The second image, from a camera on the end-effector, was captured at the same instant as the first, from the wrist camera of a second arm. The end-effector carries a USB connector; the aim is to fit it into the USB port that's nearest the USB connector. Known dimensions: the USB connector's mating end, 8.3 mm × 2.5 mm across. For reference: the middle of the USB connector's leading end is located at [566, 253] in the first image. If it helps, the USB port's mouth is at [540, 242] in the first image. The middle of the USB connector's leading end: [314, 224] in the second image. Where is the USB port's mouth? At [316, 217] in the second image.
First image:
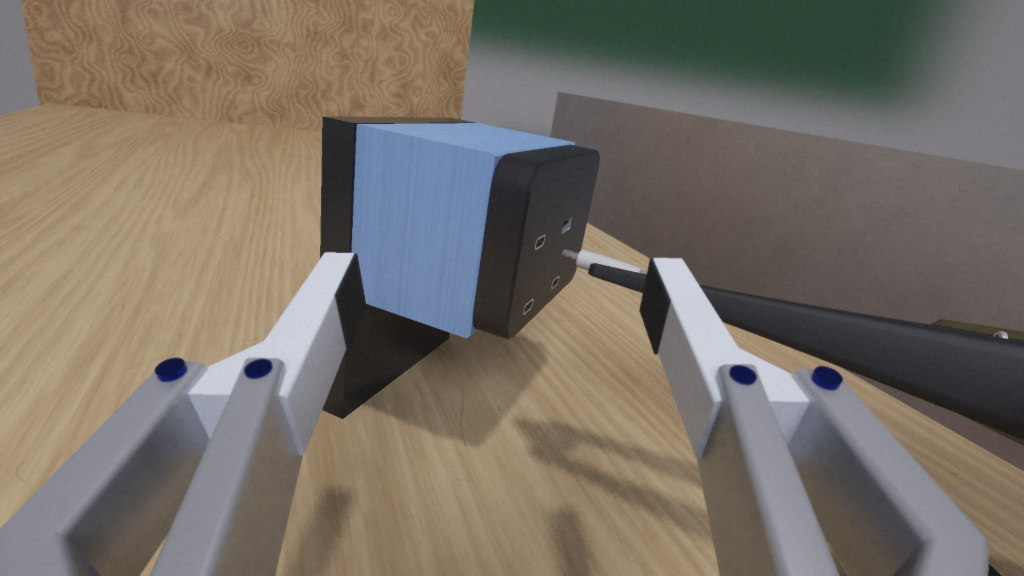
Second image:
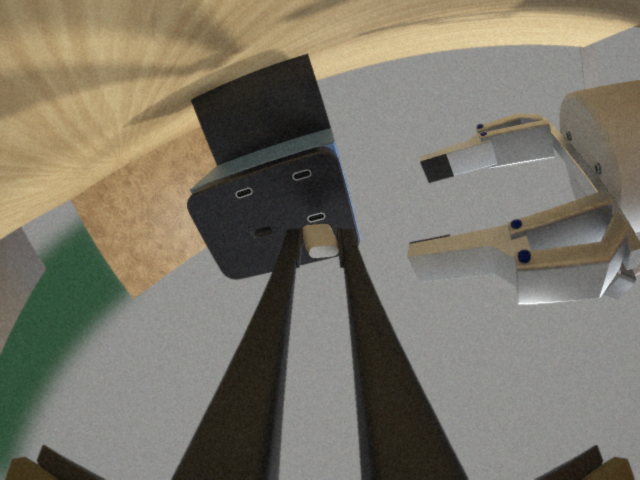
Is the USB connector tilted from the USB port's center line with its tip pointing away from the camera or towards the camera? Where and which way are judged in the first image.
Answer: Away

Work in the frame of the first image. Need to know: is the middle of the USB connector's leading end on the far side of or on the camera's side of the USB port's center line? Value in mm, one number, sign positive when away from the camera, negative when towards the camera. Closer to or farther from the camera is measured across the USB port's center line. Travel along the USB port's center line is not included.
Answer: 1.0

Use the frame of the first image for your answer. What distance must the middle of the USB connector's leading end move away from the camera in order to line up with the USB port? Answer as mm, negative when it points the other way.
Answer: -1.0

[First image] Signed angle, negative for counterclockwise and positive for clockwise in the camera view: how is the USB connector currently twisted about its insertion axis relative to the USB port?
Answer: 16°
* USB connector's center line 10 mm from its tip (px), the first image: [591, 261]
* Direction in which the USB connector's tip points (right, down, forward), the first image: [-0.83, -0.33, 0.45]
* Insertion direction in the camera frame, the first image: [-0.91, -0.28, 0.31]
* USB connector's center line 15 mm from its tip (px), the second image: [318, 237]
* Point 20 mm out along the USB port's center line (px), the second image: [315, 235]
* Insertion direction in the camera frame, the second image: [0.00, -0.52, 0.85]
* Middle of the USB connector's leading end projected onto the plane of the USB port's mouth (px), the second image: [314, 215]
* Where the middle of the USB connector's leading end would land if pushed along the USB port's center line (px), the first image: [539, 245]
